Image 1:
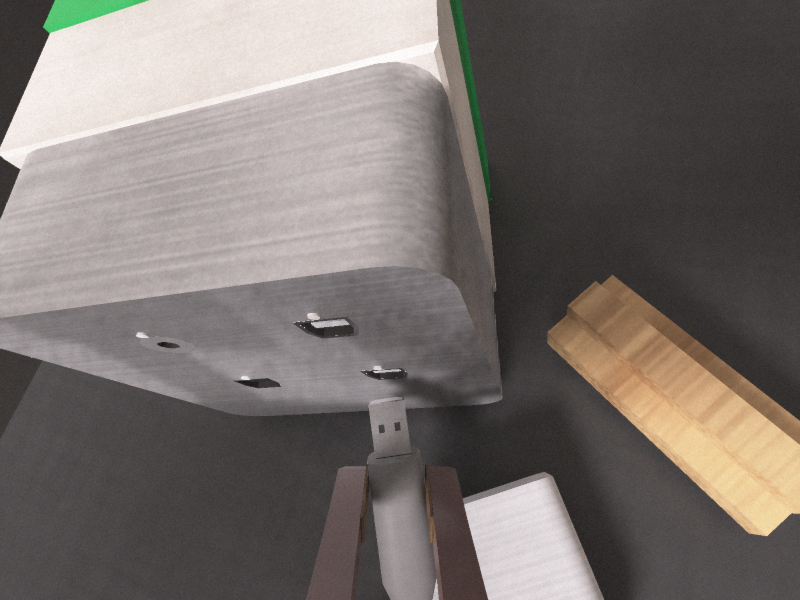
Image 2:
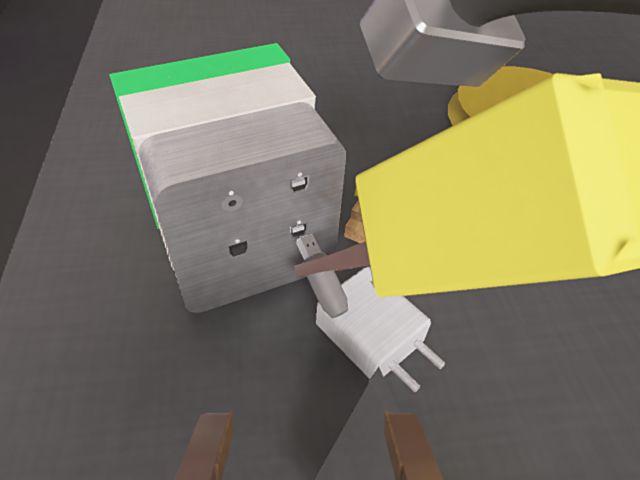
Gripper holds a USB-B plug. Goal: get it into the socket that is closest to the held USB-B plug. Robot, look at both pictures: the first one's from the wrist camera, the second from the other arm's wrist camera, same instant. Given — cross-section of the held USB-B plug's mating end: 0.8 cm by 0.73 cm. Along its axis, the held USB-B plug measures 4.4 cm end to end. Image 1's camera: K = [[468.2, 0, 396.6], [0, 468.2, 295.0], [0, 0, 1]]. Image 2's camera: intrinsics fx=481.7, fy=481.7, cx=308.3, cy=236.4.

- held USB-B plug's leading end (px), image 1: (386, 399)
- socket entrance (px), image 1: (386, 374)
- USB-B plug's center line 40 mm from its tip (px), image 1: (410, 583)
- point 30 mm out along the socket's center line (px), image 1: (385, 515)
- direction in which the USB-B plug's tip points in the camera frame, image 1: [-0.14, -0.98, 0.11]
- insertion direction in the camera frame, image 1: [0.00, -0.91, 0.41]
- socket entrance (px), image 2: (298, 230)
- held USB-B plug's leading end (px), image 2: (303, 238)
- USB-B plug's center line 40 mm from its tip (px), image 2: (336, 307)
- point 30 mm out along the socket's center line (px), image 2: (322, 272)
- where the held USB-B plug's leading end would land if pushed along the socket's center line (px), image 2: (298, 230)
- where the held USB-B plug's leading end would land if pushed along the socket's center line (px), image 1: (386, 374)
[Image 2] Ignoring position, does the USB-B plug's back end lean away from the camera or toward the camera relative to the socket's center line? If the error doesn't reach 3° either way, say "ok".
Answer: away
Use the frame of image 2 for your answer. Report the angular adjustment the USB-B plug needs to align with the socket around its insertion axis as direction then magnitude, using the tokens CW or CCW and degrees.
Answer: CCW 16
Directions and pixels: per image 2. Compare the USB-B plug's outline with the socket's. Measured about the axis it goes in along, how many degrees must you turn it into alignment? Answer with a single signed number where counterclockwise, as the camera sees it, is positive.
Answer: +16 degrees
